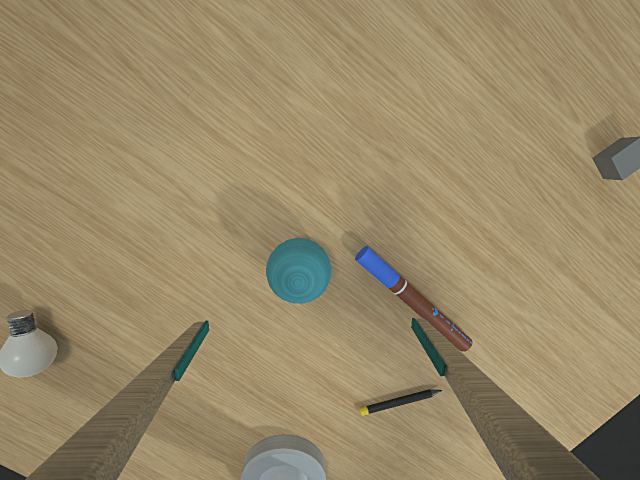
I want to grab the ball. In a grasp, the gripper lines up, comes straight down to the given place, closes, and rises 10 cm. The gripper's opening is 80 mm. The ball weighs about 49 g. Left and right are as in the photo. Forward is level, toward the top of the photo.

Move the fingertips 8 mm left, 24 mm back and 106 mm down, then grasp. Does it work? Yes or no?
No

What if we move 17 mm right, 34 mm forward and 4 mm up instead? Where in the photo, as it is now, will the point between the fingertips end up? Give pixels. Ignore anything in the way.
(357, 244)

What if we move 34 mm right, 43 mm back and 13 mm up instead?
(398, 437)

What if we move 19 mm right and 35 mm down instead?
(347, 287)

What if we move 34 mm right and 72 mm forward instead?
(410, 131)

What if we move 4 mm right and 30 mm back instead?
(321, 388)

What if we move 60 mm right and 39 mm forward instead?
(473, 225)

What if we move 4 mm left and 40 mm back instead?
(303, 408)
